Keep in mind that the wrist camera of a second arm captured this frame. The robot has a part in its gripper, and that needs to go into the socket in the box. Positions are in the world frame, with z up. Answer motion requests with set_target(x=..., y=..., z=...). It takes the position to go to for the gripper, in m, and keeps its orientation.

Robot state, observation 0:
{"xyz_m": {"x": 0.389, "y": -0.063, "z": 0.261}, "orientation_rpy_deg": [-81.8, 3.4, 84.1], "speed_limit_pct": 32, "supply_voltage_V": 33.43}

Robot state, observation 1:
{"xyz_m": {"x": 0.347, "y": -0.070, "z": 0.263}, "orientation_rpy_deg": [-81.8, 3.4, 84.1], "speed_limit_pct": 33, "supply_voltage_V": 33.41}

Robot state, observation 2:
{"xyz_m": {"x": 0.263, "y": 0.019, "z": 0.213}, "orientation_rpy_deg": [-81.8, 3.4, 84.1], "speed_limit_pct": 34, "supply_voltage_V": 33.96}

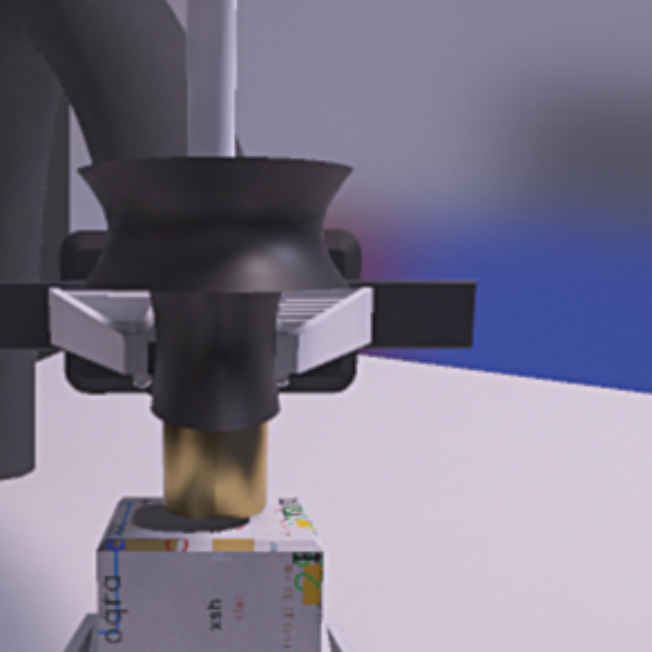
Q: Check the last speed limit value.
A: 34%
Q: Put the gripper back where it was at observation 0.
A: set_target(x=0.389, y=-0.063, z=0.261)
